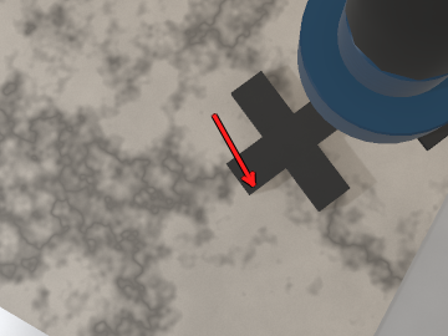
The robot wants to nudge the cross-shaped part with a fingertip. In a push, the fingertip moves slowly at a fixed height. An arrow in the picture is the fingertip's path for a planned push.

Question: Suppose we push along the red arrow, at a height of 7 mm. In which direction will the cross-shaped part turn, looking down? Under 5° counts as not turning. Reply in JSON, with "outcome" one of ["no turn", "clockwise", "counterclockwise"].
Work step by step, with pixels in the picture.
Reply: The push goes from [214, 115] to [252, 184].
In the picture, it goes mostly down.
The center of mass is at [289, 141].
The push's line passes left of the center of mass.
Pushing down, left of the center of mass, turns it counterclockwise.
Answer: {"outcome": "counterclockwise"}
